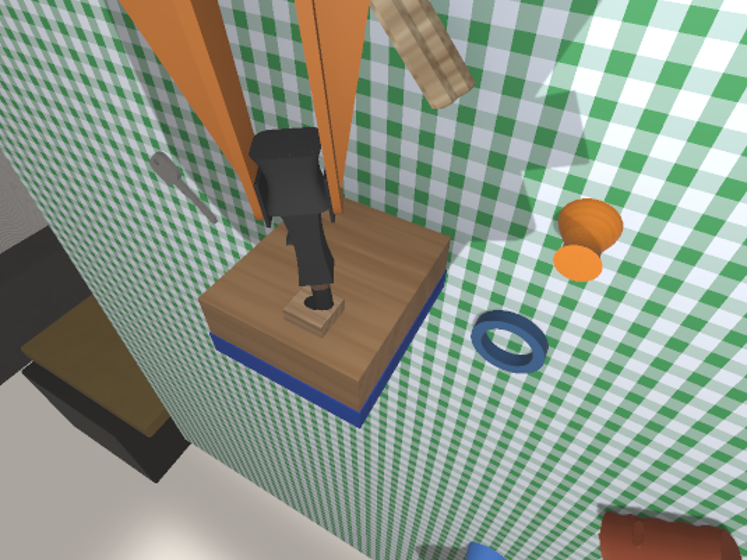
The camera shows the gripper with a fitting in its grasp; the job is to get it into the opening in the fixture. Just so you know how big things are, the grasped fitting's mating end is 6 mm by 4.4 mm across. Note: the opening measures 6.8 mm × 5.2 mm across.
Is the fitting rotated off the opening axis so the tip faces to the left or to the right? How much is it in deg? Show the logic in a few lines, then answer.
Tip at (324, 305)
50 mm back along its center line: (296, 184)
If it were straight, that would be at (312, 183)
The difference has a component of 15.9 px to the left
At about 3.97 px/mm, that's 15.9 / 3.97 = 4.0 mm
Its rear end leans asin(4.0 / 50) = 5° that way, so its tip points to the right
So: 5° right

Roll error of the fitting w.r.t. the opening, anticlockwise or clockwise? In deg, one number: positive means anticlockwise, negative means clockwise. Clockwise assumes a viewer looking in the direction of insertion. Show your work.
Across its tip, its midline runs from (315, 305) to (333, 304)
Matched to the opening, that would run from (317, 302) to (332, 308)
So it's rolled about 32° anticlockwise
So: 32

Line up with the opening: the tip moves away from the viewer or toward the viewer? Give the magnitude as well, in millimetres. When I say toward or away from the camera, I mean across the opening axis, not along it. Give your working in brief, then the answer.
Tip at (324, 305), opening at (313, 302)
Gap along the axis ≈ 1.9 mm
Pushed straight in, it lands at (325, 308)
Its miss has a component of 7.4 px toward the viewer
Scale that way ≈ 2.35 px/mm
Offset = 7.4 / 2.35 = 3.1 mm
So: 3.1 mm away

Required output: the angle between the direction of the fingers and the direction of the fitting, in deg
0

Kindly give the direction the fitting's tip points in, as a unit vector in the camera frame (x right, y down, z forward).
[0.03, 0.73, 0.68]
